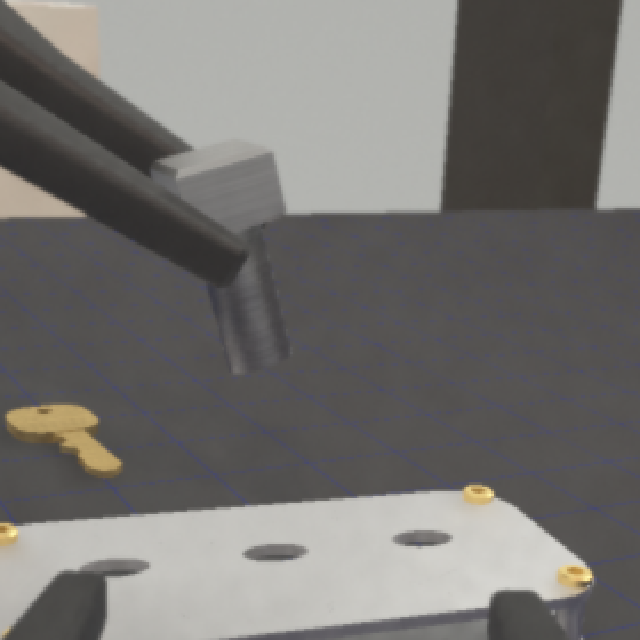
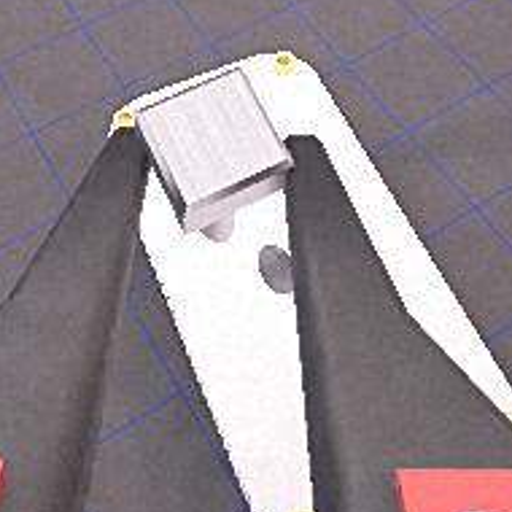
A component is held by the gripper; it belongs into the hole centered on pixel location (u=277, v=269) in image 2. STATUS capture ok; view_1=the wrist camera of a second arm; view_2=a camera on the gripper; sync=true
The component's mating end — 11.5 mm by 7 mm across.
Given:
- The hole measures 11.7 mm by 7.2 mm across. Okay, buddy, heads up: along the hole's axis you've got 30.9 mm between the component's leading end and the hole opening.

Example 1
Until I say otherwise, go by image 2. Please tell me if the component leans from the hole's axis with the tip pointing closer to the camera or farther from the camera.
farther
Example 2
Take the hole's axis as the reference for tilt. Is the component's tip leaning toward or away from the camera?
It's leaning away from the camera.
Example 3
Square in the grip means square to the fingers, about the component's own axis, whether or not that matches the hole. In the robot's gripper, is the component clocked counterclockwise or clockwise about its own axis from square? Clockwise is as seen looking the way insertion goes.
counterclockwise
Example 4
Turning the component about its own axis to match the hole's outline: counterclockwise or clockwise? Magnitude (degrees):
clockwise, 3 degrees
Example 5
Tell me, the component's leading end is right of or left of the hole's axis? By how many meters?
left, 0.0106 m
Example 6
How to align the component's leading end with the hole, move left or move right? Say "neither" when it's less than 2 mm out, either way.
right
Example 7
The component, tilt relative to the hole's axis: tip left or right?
left
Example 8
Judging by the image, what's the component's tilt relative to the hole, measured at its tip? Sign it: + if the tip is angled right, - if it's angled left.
-4°
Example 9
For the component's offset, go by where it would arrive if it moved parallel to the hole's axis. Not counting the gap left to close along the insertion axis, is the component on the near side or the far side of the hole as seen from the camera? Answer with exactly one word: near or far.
near
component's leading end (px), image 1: (260, 362)
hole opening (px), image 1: (275, 552)
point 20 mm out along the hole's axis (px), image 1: (279, 443)
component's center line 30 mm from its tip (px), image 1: (217, 189)
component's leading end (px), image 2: (211, 211)
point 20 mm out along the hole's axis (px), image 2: (274, 217)
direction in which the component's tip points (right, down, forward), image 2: [-0.07, 0.42, 0.90]
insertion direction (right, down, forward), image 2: [0.03, 0.64, 0.77]
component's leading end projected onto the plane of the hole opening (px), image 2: (225, 294)
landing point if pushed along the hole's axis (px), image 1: (255, 527)
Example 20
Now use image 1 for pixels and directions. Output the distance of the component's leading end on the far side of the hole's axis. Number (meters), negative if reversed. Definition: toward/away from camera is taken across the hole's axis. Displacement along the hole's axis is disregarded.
0.0106
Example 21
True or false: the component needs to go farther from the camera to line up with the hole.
False
